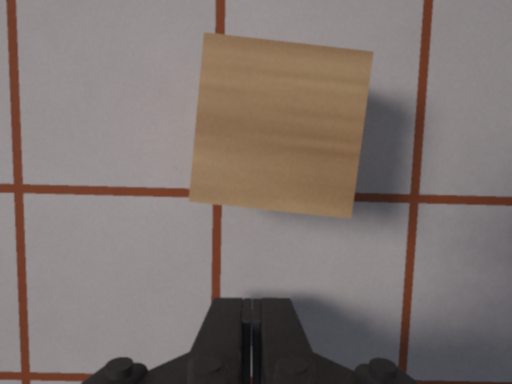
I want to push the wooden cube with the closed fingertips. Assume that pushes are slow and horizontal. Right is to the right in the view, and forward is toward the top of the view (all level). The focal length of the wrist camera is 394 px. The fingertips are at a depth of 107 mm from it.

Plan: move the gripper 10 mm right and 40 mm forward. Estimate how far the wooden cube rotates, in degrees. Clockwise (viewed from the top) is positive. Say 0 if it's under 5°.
-6

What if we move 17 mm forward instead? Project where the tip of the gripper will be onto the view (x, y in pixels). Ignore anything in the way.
(251, 268)
